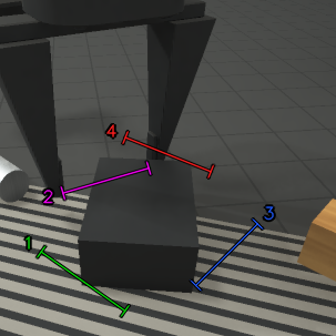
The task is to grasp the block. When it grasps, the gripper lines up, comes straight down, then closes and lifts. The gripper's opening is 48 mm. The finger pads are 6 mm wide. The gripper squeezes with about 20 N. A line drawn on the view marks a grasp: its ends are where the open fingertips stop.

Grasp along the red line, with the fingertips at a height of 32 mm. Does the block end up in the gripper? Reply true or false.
false
